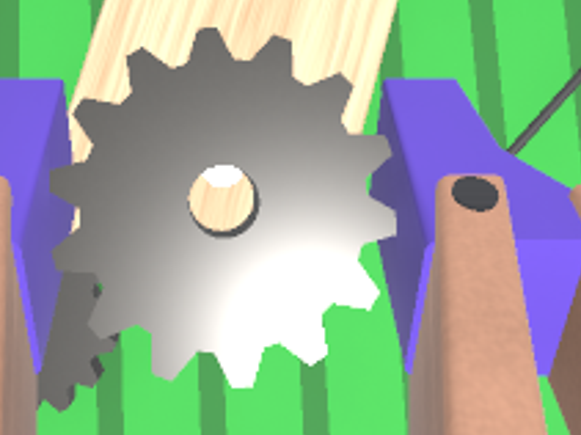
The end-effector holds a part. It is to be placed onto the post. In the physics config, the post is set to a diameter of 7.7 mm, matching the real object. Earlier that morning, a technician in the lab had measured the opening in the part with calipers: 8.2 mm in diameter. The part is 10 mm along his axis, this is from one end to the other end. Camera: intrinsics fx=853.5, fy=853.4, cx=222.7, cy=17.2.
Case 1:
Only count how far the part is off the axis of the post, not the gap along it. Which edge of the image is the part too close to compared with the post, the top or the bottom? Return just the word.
bottom
